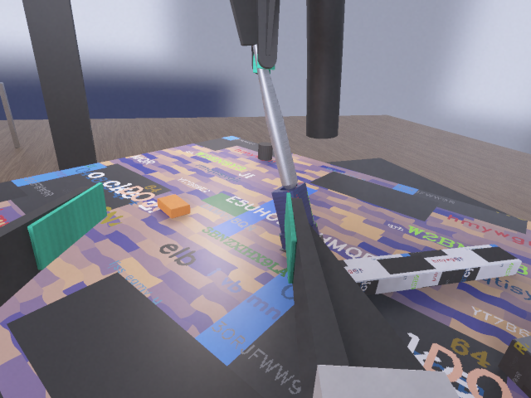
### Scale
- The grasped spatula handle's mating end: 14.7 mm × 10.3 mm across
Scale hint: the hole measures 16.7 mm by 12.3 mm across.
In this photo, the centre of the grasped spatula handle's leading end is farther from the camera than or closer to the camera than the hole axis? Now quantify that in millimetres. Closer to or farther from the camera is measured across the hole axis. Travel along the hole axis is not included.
Can't tell exactly from this view: probably between 9.0 mm closer and 7.0 mm farther. A closer look or another angle would help.
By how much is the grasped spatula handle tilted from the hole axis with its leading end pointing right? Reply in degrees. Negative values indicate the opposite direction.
1
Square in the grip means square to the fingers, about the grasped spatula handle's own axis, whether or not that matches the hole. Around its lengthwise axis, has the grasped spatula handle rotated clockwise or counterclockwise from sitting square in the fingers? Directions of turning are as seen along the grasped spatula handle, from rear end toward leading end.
Counterclockwise
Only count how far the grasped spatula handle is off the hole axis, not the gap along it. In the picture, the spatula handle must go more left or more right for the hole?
More left
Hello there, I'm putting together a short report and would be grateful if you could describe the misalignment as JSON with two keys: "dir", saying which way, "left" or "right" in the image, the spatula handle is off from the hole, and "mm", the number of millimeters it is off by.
{"dir": "right", "mm": 1.8}
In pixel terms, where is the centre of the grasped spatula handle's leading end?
[291, 187]
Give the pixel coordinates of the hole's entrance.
[288, 187]
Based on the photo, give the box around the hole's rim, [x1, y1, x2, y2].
[280, 184, 297, 190]
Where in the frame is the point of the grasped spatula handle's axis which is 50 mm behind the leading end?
[275, 125]
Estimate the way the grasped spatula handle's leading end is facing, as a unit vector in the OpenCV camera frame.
[0.25, 0.94, 0.25]
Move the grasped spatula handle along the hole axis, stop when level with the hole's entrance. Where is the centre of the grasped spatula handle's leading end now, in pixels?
[291, 188]
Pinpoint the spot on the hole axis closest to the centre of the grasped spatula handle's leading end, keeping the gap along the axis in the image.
[288, 186]
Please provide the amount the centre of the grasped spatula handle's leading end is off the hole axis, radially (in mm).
5.8 mm
